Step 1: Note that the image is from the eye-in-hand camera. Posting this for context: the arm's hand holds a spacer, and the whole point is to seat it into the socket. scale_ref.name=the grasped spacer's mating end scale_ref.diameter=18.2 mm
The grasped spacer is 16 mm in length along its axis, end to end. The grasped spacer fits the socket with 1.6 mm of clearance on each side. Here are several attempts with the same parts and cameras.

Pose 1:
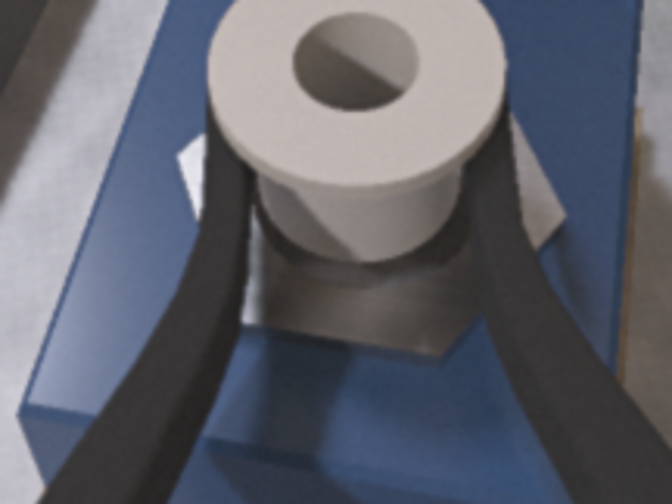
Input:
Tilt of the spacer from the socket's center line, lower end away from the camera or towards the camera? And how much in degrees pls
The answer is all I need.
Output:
0.1 deg away

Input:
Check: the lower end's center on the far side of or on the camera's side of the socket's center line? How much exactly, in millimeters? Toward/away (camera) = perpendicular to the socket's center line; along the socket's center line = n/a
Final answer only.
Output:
0 mm
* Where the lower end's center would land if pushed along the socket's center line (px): (359, 184)
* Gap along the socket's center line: 2 mm

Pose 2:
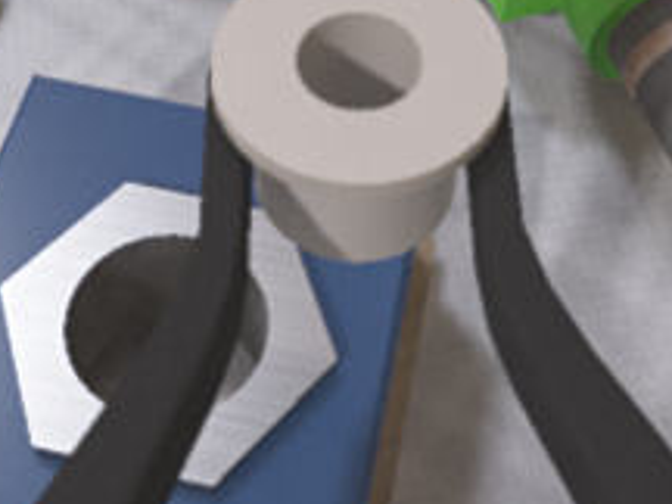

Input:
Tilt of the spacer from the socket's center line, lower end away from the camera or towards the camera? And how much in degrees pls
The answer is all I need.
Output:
0.3 deg towards
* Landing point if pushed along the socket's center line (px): (339, 324)
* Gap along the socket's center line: 27 mm

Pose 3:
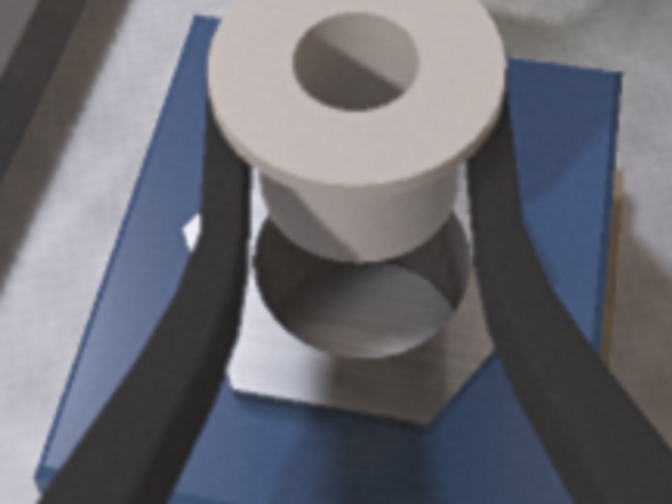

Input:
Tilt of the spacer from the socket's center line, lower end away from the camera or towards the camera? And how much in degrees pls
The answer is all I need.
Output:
0.0 deg

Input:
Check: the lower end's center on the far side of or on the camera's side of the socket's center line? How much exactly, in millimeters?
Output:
0 mm
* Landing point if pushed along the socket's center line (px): (361, 257)
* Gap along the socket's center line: 14 mm

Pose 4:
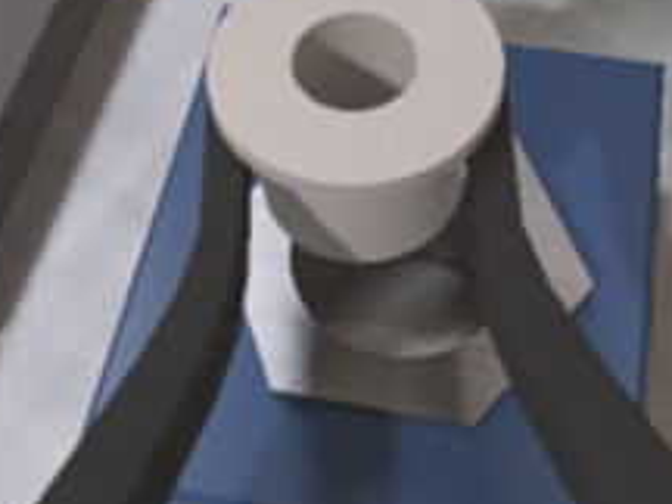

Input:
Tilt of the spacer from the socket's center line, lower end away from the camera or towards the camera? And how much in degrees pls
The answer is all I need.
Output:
0.0 deg

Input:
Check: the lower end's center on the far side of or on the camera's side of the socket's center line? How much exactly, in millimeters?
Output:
2 mm to the far side
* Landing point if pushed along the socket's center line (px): (362, 236)
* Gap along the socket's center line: 10 mm

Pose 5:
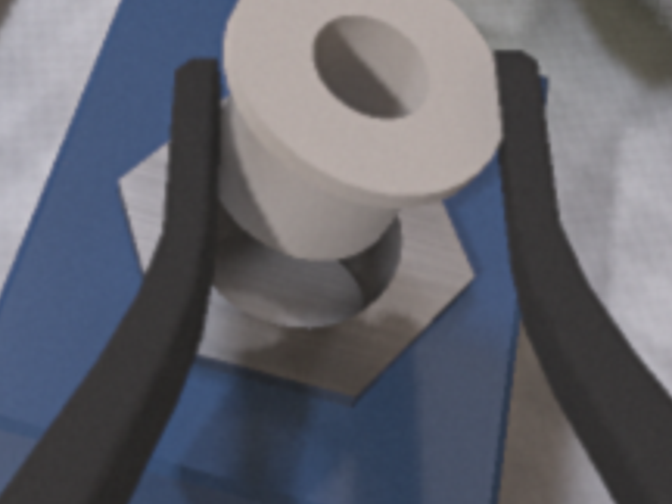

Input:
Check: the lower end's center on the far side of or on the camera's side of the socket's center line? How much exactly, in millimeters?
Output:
2 mm to the camera's side
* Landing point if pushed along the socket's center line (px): (282, 246)
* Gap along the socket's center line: 13 mm

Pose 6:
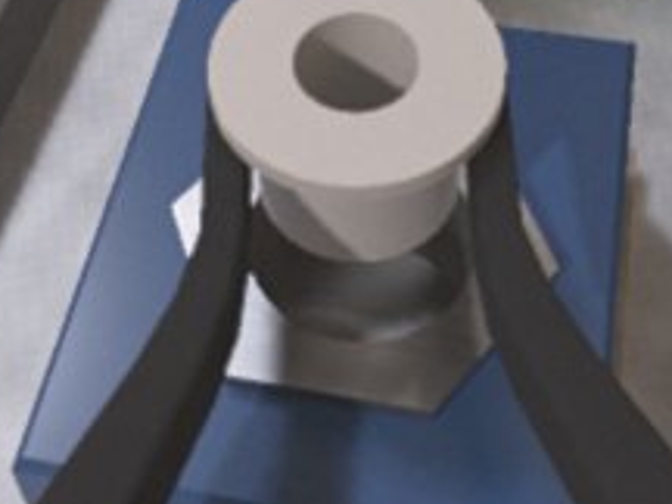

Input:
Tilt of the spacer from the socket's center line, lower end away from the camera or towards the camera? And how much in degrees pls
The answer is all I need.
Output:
0.3 deg away

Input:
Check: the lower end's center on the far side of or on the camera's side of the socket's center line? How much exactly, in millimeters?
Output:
3 mm to the far side
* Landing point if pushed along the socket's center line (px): (359, 207)
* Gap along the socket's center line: 5 mm

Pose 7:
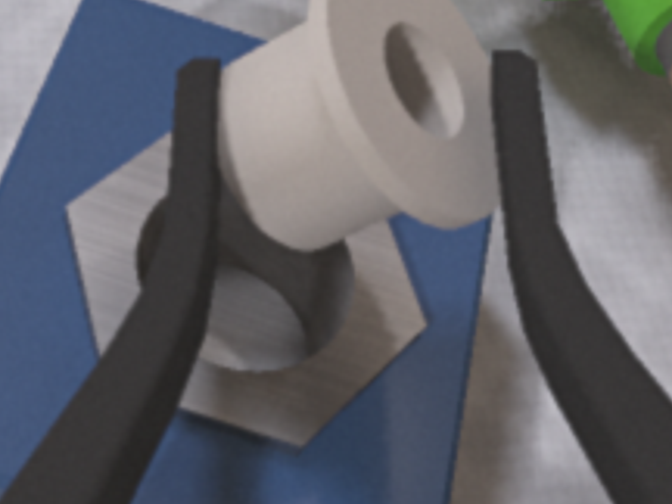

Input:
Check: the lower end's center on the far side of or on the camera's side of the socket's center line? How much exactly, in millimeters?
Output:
3 mm to the far side
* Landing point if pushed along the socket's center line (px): (247, 237)
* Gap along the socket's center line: 15 mm
